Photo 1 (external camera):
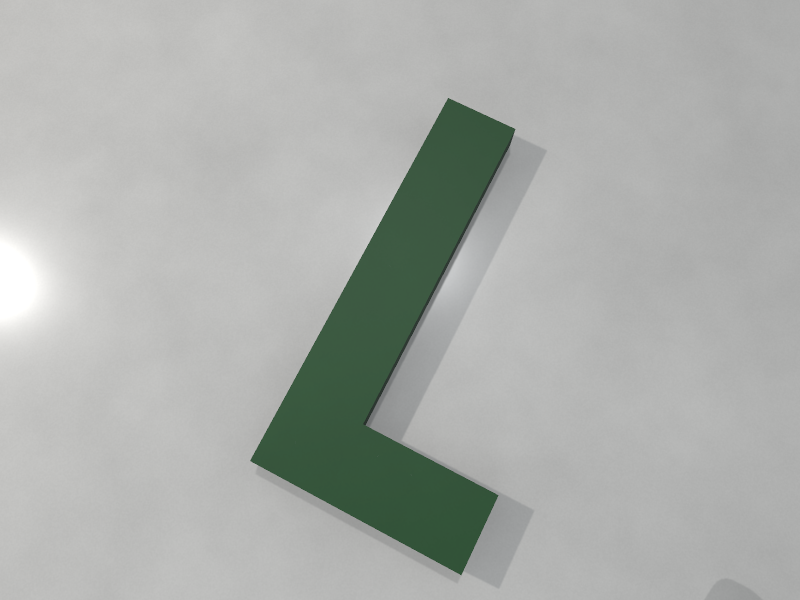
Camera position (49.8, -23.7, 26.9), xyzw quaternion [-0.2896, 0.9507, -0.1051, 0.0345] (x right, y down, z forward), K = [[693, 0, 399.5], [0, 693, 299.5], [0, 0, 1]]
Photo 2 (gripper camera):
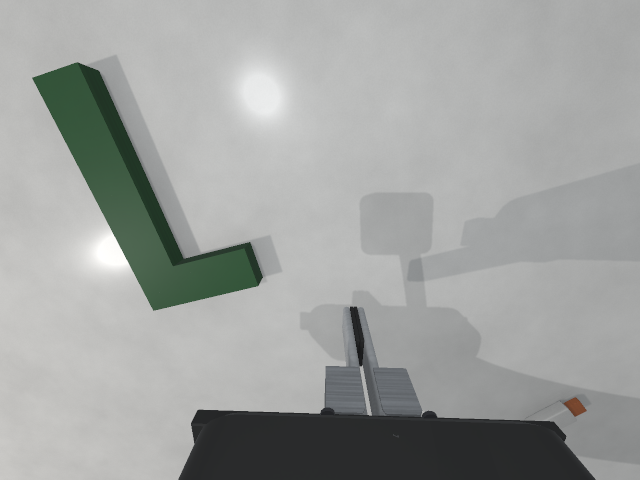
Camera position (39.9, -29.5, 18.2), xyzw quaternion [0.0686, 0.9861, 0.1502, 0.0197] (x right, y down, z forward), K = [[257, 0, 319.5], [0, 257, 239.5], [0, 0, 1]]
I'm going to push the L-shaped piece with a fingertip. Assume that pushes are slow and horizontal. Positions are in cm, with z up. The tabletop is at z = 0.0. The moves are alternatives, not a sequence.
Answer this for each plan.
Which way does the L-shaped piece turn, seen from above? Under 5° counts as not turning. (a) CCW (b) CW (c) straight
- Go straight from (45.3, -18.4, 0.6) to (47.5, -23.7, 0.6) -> a
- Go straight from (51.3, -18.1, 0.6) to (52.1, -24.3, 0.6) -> c
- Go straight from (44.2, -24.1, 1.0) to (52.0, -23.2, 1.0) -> b
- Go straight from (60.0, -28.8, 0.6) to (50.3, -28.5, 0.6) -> b
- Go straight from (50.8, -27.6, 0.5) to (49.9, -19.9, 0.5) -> b
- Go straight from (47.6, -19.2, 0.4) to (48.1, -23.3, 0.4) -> a
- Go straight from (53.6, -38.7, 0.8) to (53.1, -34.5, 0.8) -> c
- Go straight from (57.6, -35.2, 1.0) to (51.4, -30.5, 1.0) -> b
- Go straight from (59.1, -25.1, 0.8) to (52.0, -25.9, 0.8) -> a
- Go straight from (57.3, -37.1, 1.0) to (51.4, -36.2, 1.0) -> b
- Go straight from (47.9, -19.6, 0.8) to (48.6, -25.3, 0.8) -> a
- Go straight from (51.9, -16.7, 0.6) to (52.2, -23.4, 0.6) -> c
